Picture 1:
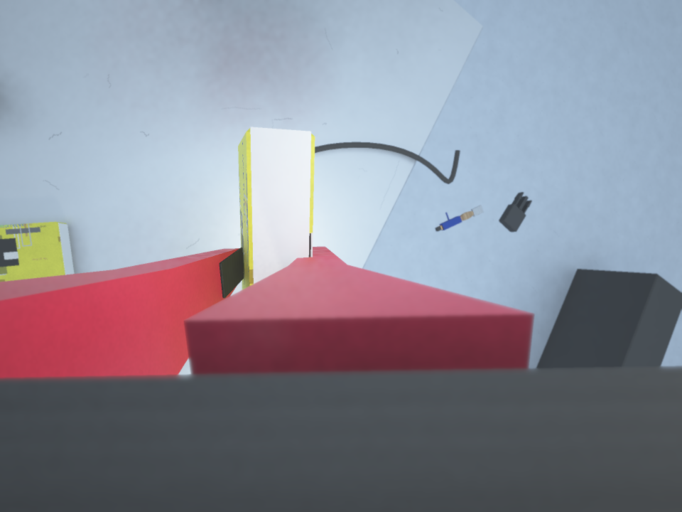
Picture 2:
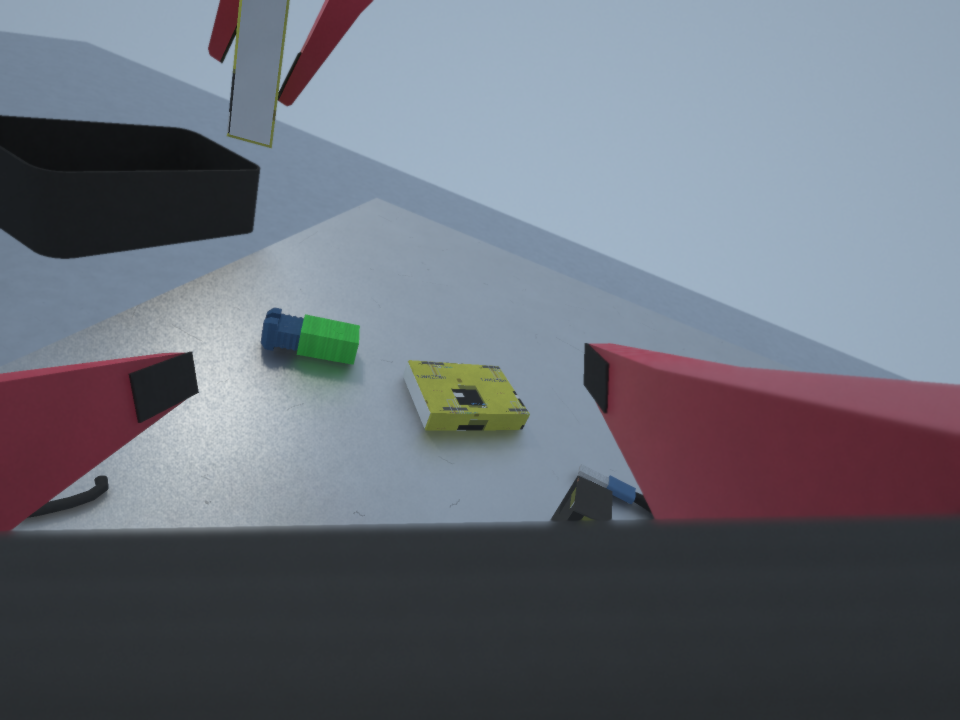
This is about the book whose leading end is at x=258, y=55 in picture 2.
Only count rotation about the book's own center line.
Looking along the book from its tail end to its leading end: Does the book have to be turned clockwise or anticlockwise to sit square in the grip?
anticlockwise
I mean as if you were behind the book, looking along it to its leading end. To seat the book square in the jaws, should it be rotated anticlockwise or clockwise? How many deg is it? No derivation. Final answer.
anticlockwise, 18 degrees
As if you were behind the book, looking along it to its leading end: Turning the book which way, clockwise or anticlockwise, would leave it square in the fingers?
anticlockwise
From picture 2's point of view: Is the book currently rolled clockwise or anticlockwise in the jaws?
anticlockwise
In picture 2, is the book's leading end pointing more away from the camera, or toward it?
toward
